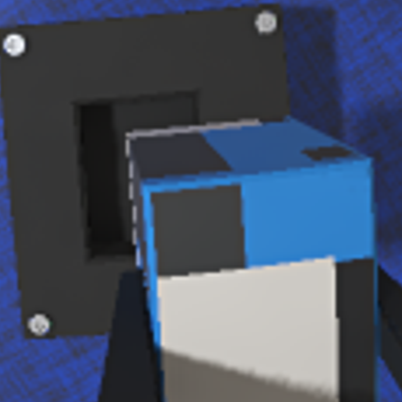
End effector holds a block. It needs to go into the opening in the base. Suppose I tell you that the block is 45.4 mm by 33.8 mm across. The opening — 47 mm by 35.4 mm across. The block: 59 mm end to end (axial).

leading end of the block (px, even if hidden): (215, 229)
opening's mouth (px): (144, 178)
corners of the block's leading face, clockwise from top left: (131, 135), (283, 120), (294, 315), (146, 333)
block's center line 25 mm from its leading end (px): (233, 261)
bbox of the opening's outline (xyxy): [77, 94, 209, 259]
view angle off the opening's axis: 11 deg
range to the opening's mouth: 27.1 cm
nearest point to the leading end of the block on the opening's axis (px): (166, 244)
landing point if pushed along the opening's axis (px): (178, 167)
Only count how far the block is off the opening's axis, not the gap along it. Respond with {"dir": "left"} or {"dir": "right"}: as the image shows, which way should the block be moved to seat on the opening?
{"dir": "left"}
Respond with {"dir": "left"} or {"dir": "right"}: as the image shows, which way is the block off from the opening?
{"dir": "right"}
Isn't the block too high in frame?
Yes
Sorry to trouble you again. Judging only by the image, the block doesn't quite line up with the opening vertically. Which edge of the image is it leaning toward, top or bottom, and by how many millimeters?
Top, 3 mm
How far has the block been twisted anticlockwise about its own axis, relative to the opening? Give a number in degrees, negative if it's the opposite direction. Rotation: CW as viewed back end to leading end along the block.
0
